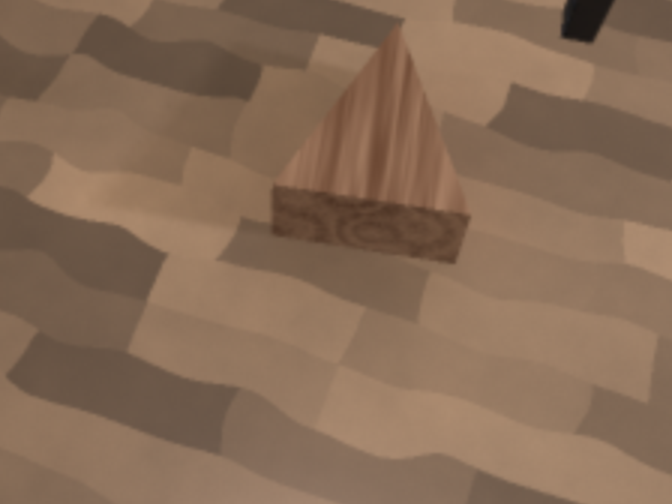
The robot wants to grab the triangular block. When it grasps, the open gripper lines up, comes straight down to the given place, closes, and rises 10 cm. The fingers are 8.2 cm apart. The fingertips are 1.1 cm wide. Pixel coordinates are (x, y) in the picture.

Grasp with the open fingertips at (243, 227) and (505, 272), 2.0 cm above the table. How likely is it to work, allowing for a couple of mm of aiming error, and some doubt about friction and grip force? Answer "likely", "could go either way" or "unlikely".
unlikely
